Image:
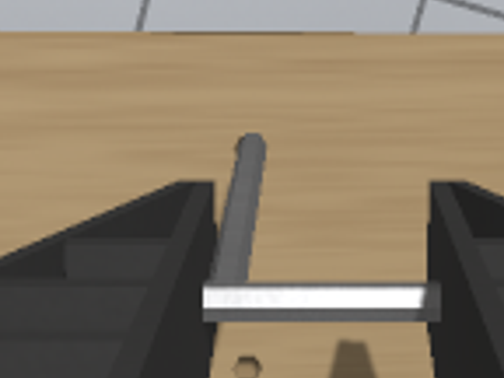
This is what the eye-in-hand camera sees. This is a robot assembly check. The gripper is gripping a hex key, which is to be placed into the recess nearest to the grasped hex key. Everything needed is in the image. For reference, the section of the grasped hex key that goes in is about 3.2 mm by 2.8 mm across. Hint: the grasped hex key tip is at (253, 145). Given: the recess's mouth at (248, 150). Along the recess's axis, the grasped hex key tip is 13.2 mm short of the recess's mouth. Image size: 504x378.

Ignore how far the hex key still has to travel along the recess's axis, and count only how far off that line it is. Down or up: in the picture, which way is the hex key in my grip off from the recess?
up
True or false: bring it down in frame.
True
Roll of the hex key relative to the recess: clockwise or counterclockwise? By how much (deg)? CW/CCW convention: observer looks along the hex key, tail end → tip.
Unclear from this view: probably between 8° clockwise and 23° counterclockwise. A closer look or another angle would help.
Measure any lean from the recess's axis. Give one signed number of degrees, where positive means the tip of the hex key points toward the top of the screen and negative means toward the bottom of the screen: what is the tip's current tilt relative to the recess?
6
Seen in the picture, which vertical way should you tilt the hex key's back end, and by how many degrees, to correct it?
Up, 6°
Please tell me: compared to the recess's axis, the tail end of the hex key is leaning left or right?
Left
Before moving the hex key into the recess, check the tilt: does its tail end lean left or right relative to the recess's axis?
Left
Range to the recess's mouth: 18.3 cm
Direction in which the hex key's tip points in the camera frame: [0.00, -0.32, 0.95]
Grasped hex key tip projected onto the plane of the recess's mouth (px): (240, 130)
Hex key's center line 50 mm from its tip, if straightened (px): (326, 230)
